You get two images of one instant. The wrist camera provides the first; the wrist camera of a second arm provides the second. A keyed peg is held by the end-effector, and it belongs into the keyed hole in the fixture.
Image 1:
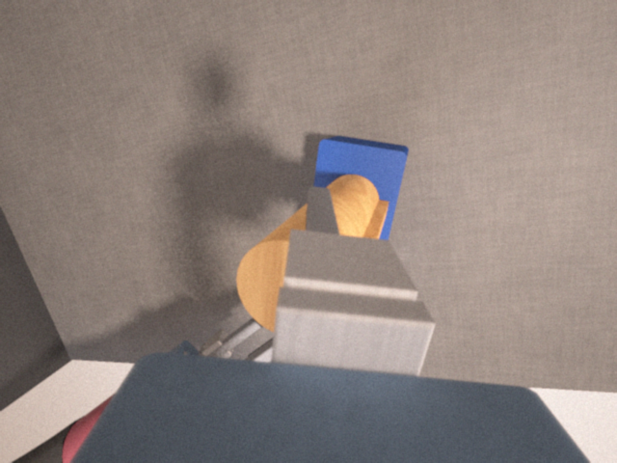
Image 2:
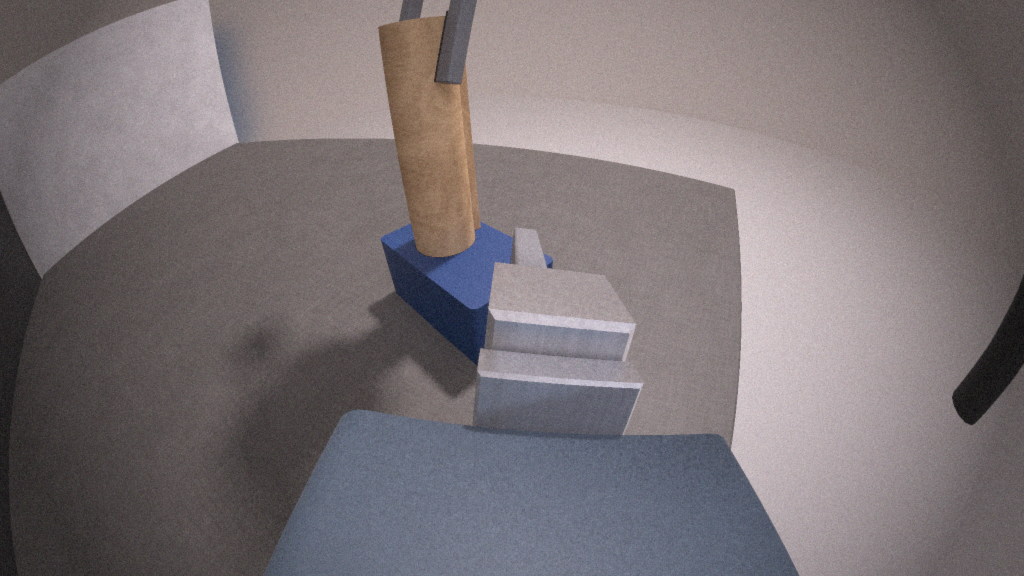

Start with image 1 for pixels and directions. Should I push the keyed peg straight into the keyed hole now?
Yes. It's lined up and straight, so slide it straight in.
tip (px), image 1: (351, 201)
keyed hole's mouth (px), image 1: (351, 201)
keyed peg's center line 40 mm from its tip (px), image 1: (340, 216)
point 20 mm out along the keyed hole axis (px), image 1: (346, 208)
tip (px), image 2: (445, 240)
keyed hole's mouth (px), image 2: (445, 240)
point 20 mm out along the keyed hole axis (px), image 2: (441, 214)
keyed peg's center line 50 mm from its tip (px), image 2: (434, 171)
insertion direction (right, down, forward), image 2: [0.05, 0.78, 0.63]
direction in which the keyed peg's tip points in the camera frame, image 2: [0.04, 0.78, 0.63]
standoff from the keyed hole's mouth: 0.2 mm
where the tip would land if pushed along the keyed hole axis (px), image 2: (445, 240)
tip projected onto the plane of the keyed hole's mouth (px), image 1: (351, 201)
